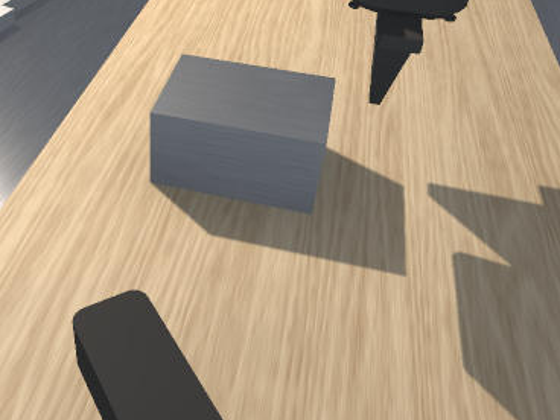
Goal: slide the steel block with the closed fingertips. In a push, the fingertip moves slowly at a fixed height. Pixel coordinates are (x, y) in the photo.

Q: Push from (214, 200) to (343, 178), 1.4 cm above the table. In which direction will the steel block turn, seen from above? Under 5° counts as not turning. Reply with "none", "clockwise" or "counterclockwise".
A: counterclockwise

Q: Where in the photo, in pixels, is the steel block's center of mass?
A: (243, 130)

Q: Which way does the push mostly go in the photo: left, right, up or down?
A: right
